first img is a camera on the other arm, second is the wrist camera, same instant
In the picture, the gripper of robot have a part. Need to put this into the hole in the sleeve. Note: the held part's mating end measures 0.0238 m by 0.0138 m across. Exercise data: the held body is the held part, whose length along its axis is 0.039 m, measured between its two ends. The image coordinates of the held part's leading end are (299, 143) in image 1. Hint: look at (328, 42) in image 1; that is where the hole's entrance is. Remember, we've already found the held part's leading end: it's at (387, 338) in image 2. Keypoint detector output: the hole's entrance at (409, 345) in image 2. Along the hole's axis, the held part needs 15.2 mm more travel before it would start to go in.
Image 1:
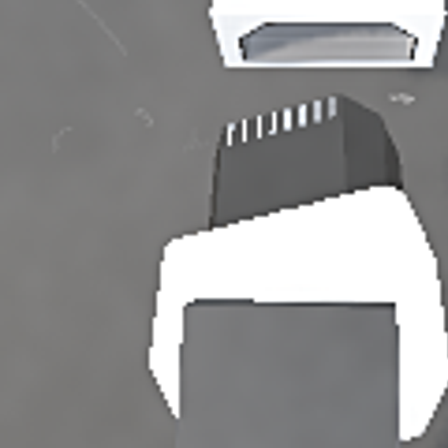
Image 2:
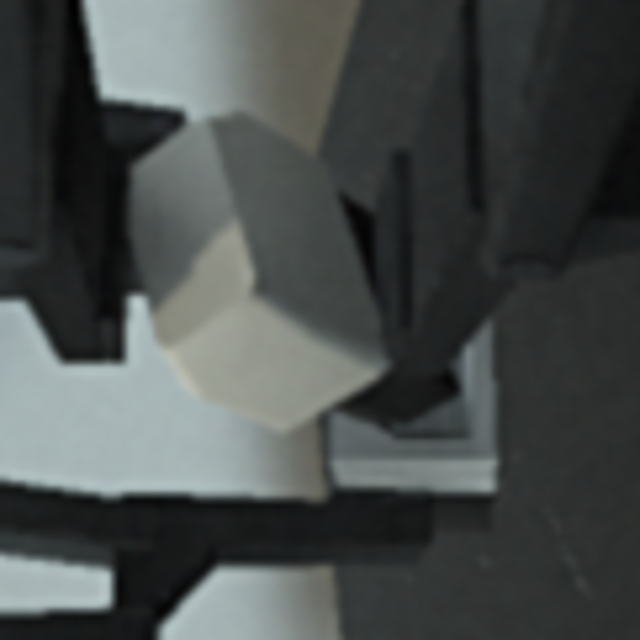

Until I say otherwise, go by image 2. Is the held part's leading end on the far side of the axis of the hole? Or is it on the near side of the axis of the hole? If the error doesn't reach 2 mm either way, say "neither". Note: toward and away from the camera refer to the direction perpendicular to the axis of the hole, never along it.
near side
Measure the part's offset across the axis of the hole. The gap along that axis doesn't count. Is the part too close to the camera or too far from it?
Too close
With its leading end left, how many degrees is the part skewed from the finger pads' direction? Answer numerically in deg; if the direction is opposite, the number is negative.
-40
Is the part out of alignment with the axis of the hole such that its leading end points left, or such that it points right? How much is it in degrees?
29° right
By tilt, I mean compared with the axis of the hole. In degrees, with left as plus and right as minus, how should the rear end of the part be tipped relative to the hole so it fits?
-29°
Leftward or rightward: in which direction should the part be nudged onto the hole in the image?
Rightward
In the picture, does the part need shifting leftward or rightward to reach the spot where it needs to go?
It needs shifting rightward.
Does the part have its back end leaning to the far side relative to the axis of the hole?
yes
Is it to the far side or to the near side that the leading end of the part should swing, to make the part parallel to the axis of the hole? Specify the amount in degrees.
6° to the far side
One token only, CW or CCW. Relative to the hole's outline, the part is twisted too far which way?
CCW
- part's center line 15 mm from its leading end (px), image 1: (300, 233)
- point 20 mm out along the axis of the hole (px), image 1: (329, 182)
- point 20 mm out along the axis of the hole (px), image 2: (403, 293)
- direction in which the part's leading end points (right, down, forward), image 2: [0.64, 0.30, 0.71]
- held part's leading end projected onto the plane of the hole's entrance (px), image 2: (393, 374)
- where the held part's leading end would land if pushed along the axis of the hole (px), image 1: (300, 37)
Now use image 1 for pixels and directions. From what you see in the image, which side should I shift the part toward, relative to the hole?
The right
